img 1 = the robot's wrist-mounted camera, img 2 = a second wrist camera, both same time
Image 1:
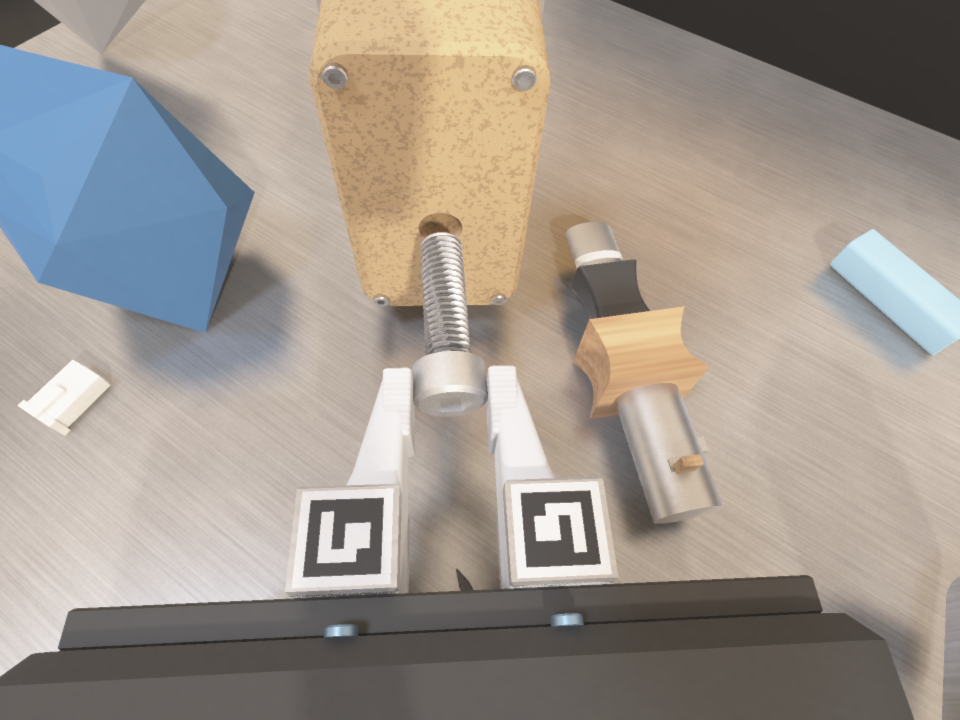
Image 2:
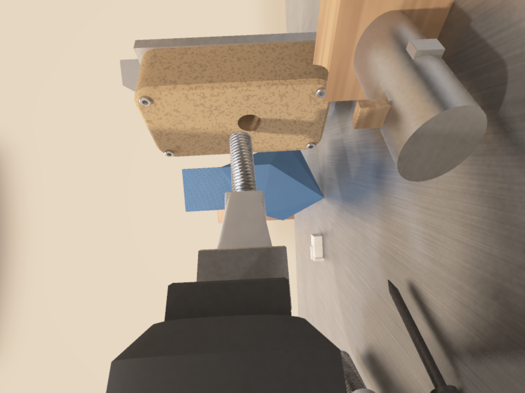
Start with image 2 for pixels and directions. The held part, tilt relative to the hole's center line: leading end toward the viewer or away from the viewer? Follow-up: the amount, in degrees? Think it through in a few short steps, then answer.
If it were straight, the held part would be seen about 50° from end-on
It's seen about 48° from end-on
Its tail end leans 50 - 48 = 2° toward the viewer, so its leading end points away from the viewer
Final answer: 2 degrees away
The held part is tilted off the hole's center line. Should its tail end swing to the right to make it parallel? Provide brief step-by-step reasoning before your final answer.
Leading end at (240, 138)
20 mm back along its center line: (243, 175)
If it were straight, that would be at (241, 176)
The difference has a component of 1.5 px to the right
At about 2.43 px/mm, that's 1.5 / 2.43 = 0.6 mm
Its tail end leans asin(0.6 / 20) = 2° that way, so its leading end points to the left
Final answer: No
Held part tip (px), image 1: (441, 244)
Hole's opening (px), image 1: (440, 228)
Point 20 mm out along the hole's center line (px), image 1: (441, 293)
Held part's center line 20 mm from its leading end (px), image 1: (445, 316)
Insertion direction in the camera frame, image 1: [-0.04, -0.88, 0.48]
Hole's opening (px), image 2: (249, 123)
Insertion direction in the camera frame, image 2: [-0.06, -0.87, 0.48]
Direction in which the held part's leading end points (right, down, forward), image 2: [-0.09, -0.85, 0.52]
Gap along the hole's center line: 9.0 mm
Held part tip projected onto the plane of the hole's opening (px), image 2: (240, 123)
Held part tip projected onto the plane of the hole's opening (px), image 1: (441, 216)
